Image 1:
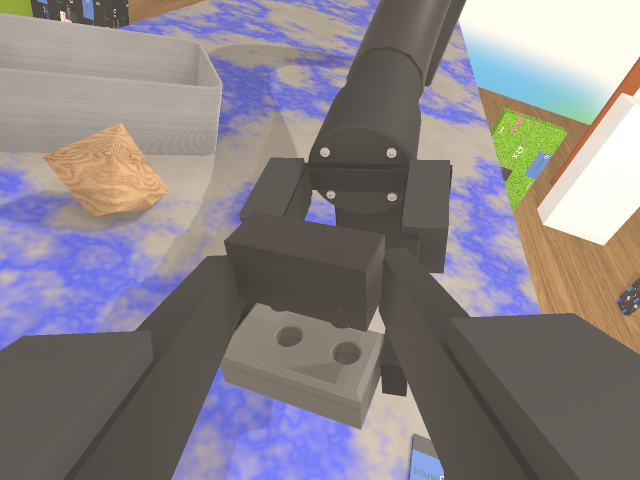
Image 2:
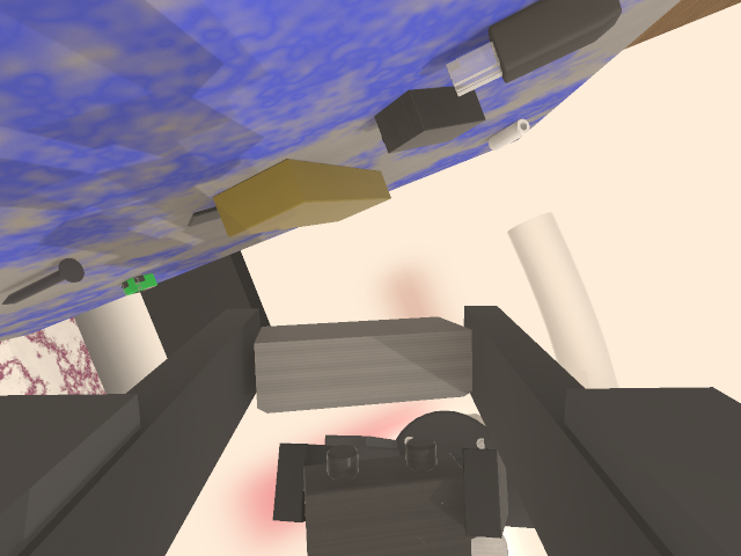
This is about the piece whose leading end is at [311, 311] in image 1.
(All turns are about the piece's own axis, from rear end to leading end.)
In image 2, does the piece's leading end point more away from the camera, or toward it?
Toward
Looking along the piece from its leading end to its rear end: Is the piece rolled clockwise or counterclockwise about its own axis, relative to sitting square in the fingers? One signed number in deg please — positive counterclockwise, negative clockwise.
+25.1
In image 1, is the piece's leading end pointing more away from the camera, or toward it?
Away
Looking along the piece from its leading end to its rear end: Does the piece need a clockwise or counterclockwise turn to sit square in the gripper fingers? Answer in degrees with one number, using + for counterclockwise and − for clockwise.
-25.1
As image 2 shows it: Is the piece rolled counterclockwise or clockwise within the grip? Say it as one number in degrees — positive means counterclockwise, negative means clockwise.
+25.1
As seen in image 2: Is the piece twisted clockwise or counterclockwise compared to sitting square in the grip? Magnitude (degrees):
Counterclockwise, 25.1 degrees
